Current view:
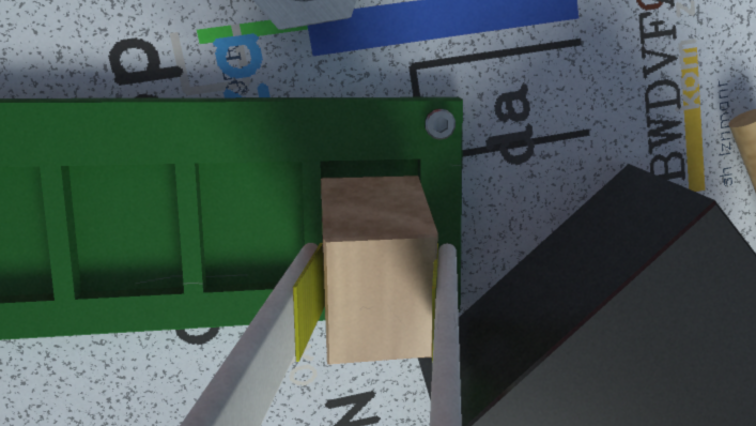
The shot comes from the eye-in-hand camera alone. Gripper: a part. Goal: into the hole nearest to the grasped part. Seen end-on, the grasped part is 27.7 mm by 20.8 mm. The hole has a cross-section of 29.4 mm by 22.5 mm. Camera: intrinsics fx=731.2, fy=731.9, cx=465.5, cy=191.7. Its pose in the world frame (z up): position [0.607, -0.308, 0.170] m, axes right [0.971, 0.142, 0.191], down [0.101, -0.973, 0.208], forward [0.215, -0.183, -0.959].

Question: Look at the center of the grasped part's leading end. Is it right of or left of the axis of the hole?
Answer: left

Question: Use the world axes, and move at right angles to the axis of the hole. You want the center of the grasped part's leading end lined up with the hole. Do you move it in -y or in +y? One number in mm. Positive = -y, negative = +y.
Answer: -1.2

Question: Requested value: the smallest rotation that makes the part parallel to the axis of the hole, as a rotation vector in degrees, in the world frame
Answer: [-12, -2, 0]

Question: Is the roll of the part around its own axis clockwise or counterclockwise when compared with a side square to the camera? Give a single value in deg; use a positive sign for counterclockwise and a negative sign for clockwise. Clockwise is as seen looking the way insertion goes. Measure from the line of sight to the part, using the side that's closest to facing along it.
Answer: -8

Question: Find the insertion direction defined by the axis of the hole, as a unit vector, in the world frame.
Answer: [0.00, 0.00, -1.00]

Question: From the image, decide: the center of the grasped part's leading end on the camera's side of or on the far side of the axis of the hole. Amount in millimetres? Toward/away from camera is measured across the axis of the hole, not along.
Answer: far side, 0.8 mm

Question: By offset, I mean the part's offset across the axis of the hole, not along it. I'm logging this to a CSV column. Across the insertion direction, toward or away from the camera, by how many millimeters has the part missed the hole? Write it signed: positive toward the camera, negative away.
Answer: -0.8

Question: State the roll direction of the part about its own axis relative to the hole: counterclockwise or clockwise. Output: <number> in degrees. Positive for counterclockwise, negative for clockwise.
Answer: 0

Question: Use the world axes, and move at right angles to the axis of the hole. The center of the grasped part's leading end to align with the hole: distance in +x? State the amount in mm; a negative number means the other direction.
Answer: 0.7

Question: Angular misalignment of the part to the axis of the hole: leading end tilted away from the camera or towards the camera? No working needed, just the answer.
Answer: towards
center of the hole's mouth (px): (372, 223)
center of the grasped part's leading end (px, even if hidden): (370, 233)
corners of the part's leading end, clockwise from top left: (323, 179), (415, 177), (412, 282), (326, 286)
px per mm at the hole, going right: 4.4
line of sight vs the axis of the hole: 15°
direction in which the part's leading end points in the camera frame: [-0.19, -0.41, 0.89]
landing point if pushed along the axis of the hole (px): (368, 227)
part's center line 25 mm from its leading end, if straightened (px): (378, 267)
